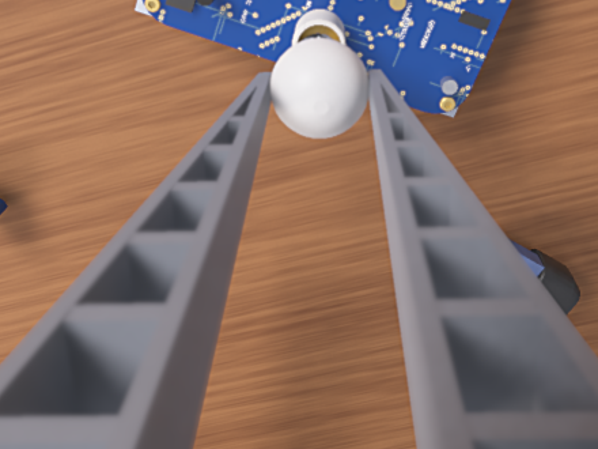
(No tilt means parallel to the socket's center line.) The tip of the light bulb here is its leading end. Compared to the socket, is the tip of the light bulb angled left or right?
Left.
